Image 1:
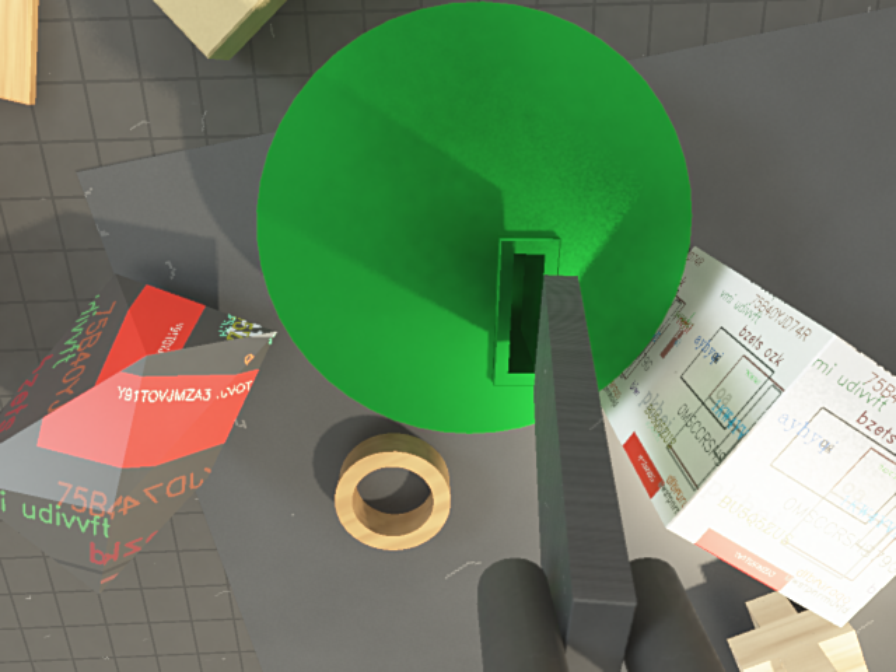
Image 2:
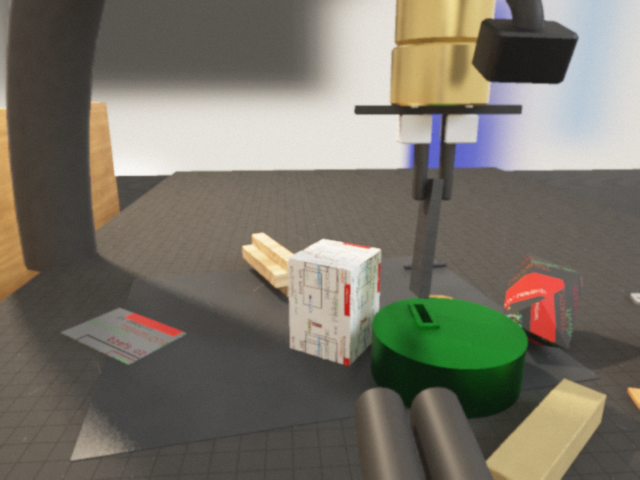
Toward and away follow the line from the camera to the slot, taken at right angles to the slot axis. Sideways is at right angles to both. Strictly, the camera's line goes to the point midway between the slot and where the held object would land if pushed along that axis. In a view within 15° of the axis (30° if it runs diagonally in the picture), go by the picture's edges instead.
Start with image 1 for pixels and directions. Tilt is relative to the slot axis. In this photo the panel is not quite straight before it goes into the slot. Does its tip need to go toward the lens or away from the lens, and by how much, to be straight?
Away from the lens, 7°
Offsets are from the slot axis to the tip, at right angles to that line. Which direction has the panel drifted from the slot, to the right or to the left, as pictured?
It has drifted to the right.
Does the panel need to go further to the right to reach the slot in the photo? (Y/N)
N
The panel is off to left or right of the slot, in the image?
Right
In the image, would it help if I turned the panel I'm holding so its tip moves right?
No
